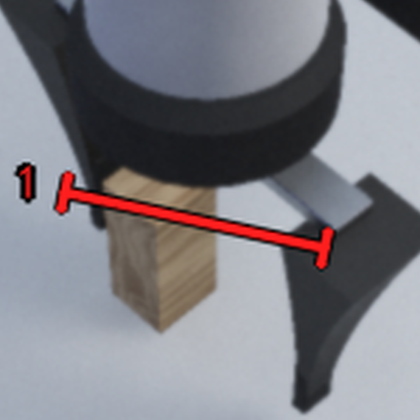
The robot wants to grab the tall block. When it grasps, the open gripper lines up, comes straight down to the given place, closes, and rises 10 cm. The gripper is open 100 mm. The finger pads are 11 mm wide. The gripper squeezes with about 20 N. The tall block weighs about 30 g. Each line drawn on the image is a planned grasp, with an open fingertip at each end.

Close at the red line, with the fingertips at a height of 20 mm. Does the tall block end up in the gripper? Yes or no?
No
